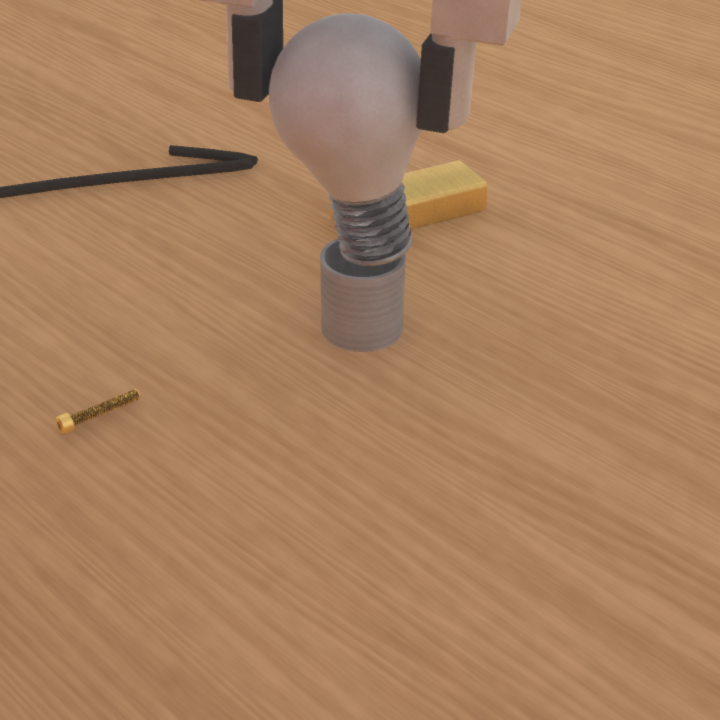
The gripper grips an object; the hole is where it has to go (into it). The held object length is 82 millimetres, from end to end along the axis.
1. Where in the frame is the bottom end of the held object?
(376, 247)
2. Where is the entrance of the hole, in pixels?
(362, 256)
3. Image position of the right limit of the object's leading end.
(410, 242)
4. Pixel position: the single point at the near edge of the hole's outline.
(362, 277)
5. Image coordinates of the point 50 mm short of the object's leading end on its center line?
(352, 116)
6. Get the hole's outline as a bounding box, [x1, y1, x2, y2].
[324, 236, 401, 277]
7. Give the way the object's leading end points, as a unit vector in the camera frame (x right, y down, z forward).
[0.16, 0.79, 0.59]
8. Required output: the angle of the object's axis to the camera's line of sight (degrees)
59°
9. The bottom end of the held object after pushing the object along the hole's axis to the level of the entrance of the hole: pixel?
(376, 256)
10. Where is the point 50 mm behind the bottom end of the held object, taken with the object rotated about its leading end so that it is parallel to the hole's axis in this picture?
(378, 114)
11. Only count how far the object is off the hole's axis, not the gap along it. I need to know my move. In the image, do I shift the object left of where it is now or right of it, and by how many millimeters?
Left of it, 4.8 mm
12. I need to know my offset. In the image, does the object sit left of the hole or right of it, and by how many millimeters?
Right of it, 4.8 mm
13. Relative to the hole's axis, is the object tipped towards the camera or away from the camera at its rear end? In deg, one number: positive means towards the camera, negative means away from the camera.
0
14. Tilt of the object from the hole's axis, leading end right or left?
Right
